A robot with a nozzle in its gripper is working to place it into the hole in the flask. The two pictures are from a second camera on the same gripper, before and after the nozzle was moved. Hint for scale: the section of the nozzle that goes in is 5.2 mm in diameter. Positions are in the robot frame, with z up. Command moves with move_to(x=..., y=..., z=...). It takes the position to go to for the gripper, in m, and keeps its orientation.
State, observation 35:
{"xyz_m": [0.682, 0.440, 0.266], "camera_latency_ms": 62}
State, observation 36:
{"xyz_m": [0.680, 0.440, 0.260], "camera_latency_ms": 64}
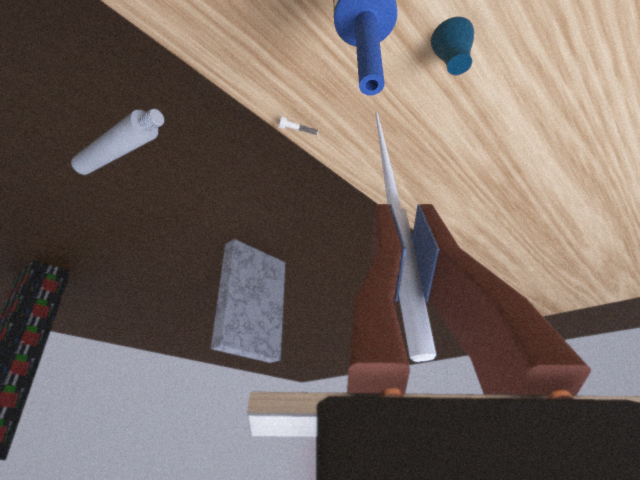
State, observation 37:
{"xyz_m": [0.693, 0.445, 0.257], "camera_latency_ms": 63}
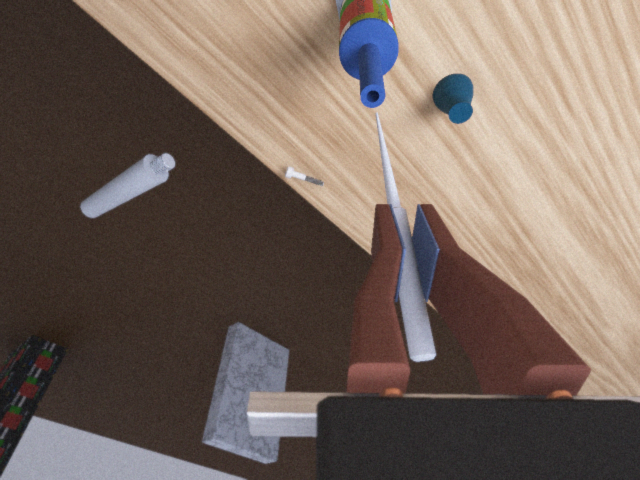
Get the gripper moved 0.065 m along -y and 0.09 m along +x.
move_to(x=0.783, y=0.380, z=0.257)

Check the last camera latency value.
63 ms

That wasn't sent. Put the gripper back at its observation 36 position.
move_to(x=0.680, y=0.440, z=0.260)
